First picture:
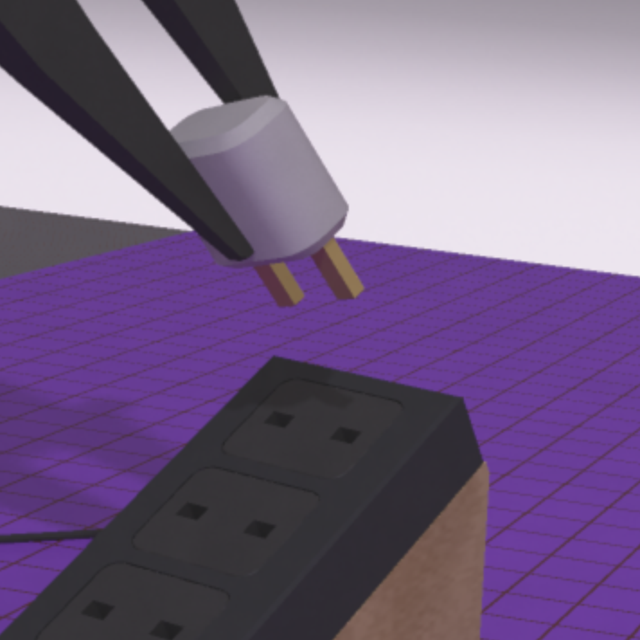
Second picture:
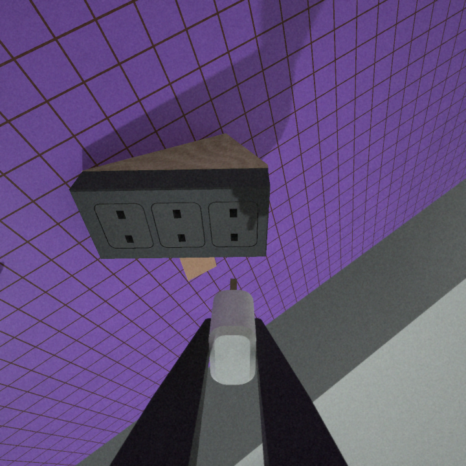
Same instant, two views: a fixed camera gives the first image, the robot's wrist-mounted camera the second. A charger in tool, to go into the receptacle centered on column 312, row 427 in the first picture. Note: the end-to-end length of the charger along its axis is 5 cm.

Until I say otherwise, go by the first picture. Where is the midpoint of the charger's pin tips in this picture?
(322, 299)
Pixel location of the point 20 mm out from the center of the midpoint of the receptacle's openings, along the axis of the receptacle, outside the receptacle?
(288, 366)
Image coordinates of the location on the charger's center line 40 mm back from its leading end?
(233, 157)
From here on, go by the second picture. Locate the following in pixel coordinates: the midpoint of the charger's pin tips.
(233, 297)
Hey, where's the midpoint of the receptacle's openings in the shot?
(233, 225)
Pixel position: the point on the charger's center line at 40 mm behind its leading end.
(232, 345)
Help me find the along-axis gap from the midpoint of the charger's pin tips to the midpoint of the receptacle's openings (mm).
45 mm
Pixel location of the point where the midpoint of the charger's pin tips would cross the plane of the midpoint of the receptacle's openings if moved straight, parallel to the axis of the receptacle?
(234, 246)
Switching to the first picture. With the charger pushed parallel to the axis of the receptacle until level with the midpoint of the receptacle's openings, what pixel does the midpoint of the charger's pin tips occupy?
(373, 442)
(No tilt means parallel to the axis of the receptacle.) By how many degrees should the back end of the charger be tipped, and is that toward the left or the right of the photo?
11°, toward the right.
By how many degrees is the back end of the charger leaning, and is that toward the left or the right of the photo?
11°, toward the left.
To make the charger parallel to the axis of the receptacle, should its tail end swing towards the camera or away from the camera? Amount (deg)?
towards, 13 degrees
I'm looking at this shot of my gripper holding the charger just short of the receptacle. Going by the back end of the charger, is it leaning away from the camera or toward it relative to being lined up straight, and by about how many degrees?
Away from the camera, 13°
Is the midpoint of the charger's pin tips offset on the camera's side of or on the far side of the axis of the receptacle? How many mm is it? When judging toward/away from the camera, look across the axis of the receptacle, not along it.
camera's side, 15 mm
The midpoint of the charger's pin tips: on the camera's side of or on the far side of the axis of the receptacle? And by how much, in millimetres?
camera's side, 15 mm
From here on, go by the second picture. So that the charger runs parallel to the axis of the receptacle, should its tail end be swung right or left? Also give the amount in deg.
0 degrees
